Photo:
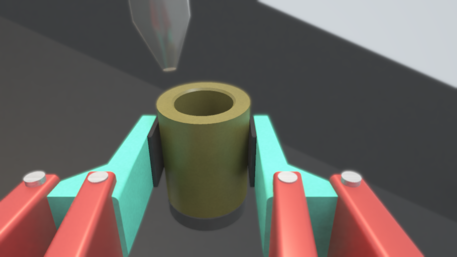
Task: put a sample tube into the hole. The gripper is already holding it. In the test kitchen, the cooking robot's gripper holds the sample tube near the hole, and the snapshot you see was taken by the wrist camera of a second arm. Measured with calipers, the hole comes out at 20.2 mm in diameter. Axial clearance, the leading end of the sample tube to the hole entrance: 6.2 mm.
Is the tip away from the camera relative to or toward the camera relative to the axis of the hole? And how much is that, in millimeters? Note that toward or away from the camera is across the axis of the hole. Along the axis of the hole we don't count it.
away, 14.8 mm
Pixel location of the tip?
[169, 69]
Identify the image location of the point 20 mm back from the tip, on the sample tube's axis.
[160, 11]
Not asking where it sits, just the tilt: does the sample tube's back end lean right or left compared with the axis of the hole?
left
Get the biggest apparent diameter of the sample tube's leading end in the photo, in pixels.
14 px
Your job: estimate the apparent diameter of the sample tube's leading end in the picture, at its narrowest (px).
3 px
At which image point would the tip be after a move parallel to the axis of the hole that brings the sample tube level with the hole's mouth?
[171, 85]
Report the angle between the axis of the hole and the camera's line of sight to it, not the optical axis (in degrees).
64°
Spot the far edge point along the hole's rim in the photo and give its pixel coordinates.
[201, 88]
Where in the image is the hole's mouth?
[203, 100]
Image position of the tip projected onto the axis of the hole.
[203, 83]
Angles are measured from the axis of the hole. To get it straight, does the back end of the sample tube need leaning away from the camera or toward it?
Toward the camera
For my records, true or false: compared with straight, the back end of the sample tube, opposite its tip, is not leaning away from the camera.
False
